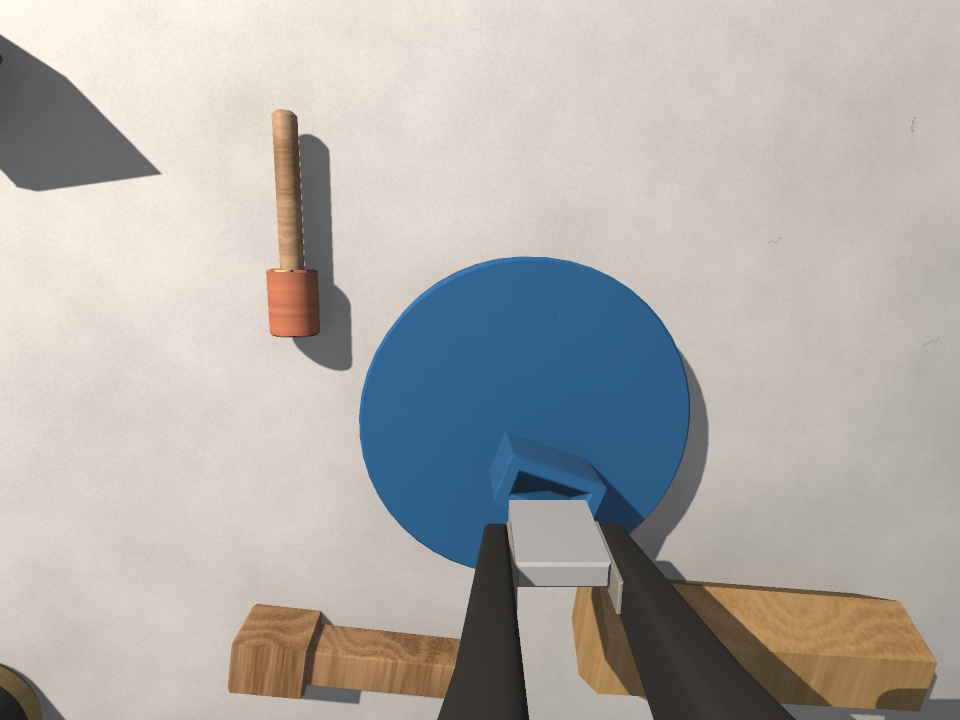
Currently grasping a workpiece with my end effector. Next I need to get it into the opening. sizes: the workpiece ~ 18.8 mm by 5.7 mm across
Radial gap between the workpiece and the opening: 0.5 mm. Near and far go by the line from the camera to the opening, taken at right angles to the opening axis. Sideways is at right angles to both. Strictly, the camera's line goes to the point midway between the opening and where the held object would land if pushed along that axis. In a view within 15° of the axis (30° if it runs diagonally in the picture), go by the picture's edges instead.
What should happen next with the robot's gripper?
Swing the workpiece's back end 3.8 degrees to the right, pivoting on its leading end. Twist it 20.4 degrees clockwise, as seen from its back end. Move the workpiece 2.3 mm to the right and 1.7 mm further from the camera. Then push it straight in.
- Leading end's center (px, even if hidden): [546, 509]
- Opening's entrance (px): [550, 495]
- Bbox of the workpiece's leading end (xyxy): [511, 501, 582, 517]
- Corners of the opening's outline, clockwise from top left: [520, 472], [589, 495], [579, 516], [511, 495]
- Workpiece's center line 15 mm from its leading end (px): [555, 545]
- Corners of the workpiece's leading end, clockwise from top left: [511, 501], [582, 501], [581, 517], [511, 517]
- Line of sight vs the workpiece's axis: 31.3 degrees
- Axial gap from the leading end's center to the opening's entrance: 8.4 mm
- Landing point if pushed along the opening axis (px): [540, 492]
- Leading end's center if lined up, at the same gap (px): [557, 511]
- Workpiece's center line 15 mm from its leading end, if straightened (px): [560, 544]
